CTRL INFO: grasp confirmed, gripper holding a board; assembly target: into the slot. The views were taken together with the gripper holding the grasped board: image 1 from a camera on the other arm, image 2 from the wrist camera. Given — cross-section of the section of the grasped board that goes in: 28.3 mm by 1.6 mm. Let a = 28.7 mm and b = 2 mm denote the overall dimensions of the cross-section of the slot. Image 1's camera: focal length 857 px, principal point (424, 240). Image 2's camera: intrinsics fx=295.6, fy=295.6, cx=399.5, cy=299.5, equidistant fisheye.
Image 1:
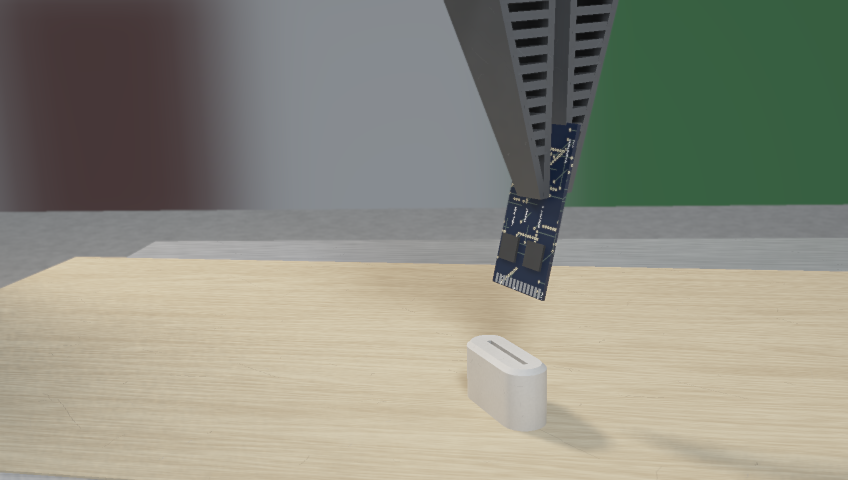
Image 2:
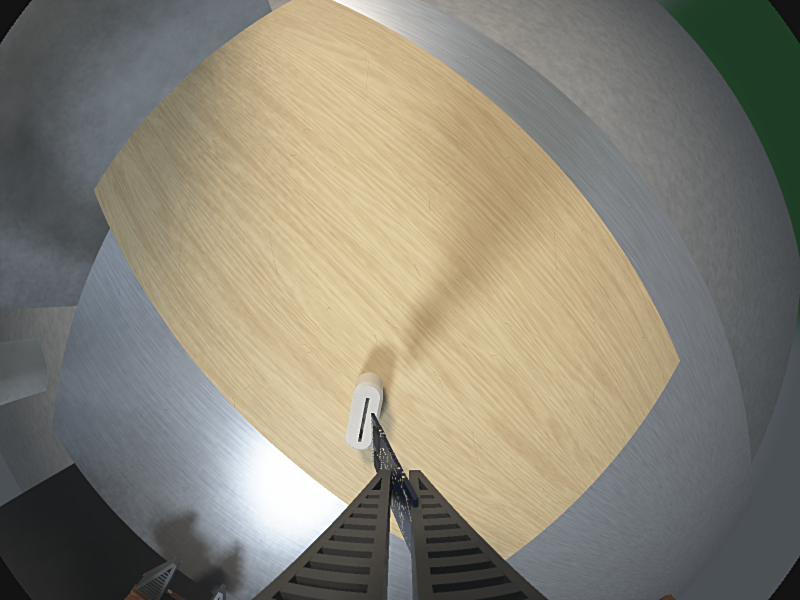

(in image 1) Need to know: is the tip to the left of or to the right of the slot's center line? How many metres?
0.0042 m right
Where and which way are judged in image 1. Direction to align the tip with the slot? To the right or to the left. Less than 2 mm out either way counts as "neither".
left
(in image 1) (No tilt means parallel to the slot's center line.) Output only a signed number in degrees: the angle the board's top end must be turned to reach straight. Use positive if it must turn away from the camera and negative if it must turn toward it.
-6
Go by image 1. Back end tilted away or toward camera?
away
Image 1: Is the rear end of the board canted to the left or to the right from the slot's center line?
right
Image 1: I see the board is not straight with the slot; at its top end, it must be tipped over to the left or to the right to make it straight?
It must be tipped to the left.
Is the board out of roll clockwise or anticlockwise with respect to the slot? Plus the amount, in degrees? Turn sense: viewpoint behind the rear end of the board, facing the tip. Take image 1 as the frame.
11 degrees anticlockwise
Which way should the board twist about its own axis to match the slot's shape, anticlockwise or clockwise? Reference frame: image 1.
clockwise
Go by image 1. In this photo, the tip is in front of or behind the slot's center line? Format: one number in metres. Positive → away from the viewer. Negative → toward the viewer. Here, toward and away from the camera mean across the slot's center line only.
0.0042
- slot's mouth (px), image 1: (506, 351)
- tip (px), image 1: (517, 290)
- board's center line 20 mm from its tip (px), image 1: (528, 238)
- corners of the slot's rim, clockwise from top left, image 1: (486, 341), (491, 340), (528, 363), (523, 364)
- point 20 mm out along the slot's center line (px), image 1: (506, 300)
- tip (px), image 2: (373, 437)
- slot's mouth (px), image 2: (363, 420)
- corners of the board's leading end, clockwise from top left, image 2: (370, 413), (374, 412), (375, 460), (372, 460)
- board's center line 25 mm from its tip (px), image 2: (384, 465)
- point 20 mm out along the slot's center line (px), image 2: (361, 436)
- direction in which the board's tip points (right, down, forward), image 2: [-0.28, -0.06, 0.96]
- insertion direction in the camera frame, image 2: [-0.06, -0.01, 1.00]
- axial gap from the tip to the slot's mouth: 0.0226 m
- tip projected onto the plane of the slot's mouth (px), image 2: (373, 419)
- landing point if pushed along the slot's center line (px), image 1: (517, 348)
